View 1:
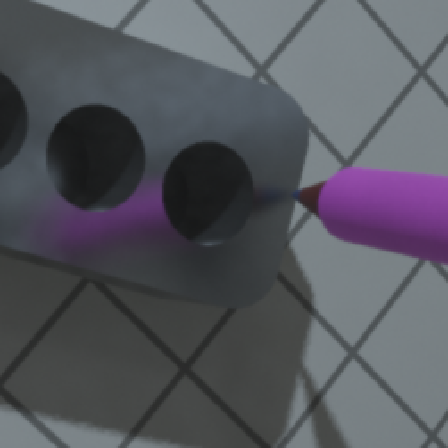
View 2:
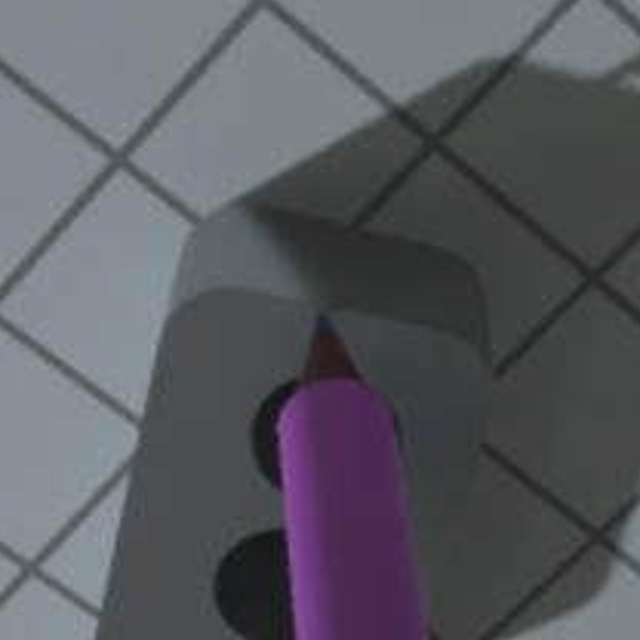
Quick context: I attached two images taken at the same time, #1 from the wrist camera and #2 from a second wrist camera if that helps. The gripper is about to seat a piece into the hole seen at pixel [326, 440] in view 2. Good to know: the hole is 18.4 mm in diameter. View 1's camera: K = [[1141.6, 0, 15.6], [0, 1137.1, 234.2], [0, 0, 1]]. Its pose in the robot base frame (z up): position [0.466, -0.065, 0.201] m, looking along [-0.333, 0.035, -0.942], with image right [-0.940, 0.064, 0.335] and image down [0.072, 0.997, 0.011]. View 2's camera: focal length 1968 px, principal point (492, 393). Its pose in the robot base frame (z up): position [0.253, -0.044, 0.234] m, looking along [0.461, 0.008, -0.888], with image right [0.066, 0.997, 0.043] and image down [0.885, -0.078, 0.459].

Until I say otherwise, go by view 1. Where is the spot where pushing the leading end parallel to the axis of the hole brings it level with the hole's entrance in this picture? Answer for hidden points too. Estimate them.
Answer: (290, 195)
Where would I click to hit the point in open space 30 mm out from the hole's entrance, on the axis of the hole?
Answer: (306, 188)
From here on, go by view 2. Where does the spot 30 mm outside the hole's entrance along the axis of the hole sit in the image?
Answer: (317, 573)
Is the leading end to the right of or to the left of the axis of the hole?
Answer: Left
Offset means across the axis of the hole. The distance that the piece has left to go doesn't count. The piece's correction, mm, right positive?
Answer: 1.5 mm
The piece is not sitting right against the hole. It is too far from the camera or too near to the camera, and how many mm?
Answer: Too near to the camera, by 16.7 mm.
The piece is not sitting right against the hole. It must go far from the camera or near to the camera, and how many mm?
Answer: Far from the camera, by 16.7 mm.
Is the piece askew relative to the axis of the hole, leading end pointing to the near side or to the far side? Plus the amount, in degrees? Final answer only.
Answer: Near side, 7°
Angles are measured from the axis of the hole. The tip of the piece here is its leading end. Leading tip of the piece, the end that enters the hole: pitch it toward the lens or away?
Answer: Away
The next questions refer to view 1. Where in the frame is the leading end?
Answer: (294, 194)
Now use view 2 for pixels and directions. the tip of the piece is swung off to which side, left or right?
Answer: left
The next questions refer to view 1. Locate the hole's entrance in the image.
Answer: (208, 193)
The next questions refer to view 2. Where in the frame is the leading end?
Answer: (322, 319)
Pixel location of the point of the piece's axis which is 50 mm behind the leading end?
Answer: (357, 597)
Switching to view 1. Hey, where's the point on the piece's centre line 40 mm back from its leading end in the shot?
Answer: (416, 215)
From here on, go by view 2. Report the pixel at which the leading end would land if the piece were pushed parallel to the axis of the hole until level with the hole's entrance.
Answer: (322, 314)
